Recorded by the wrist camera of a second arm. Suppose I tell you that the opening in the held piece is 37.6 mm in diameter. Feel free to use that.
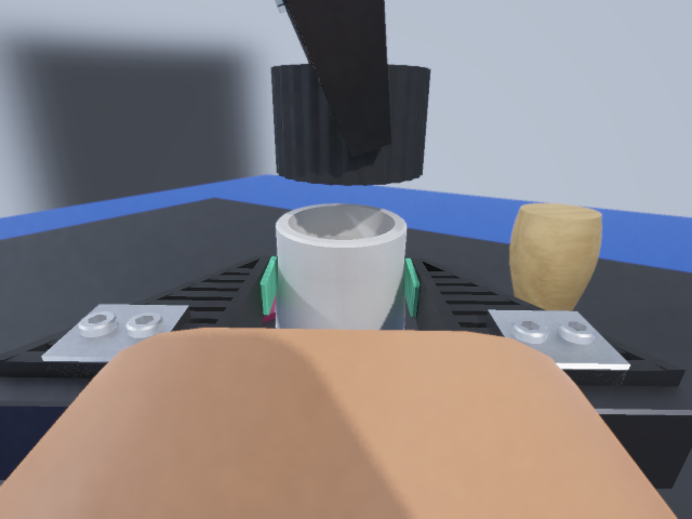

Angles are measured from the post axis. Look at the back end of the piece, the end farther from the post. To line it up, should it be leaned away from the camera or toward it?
Toward it
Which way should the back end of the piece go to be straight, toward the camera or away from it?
Toward the camera, by 2.1°.
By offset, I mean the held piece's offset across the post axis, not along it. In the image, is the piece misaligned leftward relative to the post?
No
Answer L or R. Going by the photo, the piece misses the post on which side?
R
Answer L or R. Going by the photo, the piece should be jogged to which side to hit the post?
L
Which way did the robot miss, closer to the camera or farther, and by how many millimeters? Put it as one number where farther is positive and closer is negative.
+12 mm
